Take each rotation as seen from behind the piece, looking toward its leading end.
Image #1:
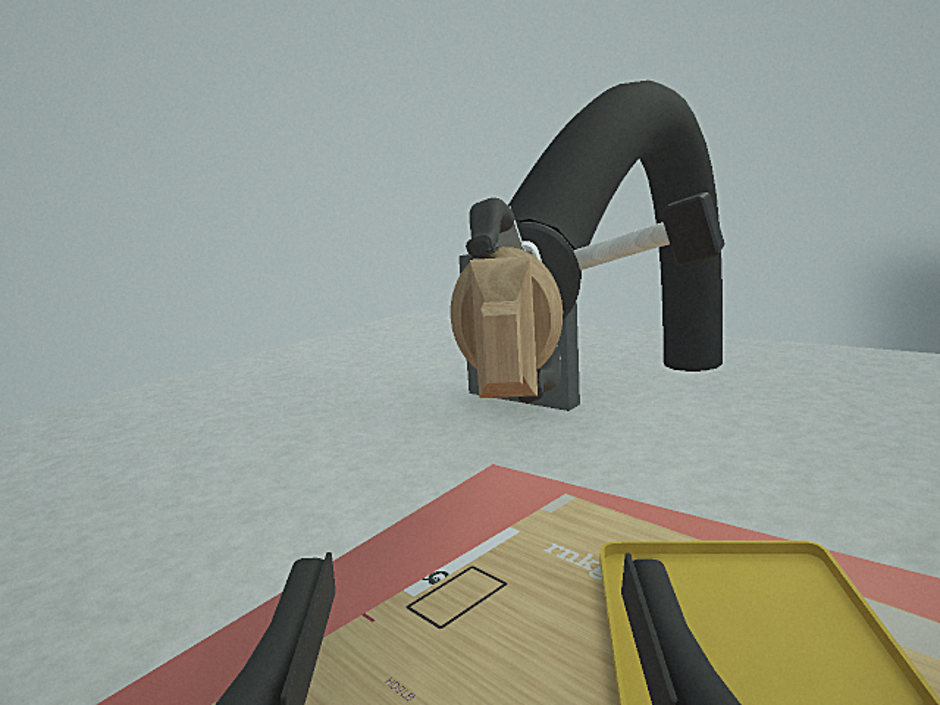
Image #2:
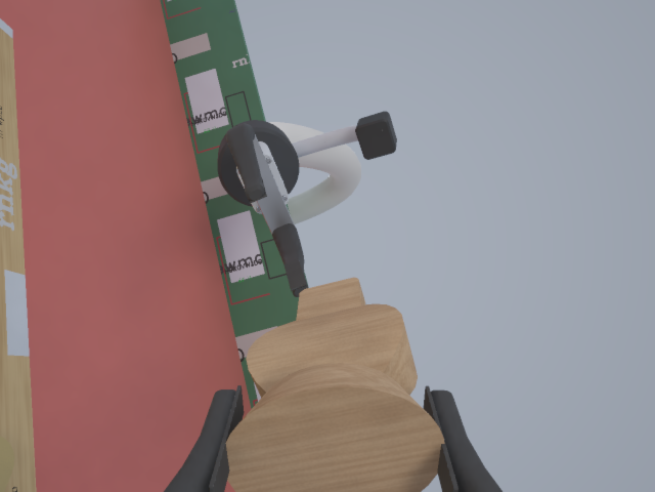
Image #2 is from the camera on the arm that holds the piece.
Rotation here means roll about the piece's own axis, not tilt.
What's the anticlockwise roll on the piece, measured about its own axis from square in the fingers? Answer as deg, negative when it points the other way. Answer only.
16

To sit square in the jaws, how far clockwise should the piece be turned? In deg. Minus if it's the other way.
16

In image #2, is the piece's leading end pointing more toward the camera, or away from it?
Away
